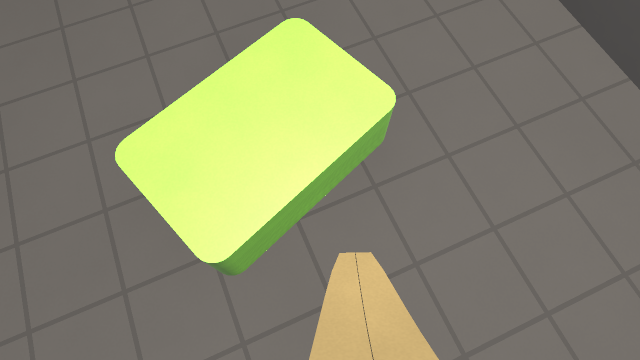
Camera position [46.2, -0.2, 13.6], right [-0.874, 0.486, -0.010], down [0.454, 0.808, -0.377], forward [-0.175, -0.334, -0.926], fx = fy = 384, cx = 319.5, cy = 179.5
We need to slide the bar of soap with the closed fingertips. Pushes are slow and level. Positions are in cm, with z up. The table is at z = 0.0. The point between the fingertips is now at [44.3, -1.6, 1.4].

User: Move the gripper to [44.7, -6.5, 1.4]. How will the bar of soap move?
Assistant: It slides along with almost no turn.
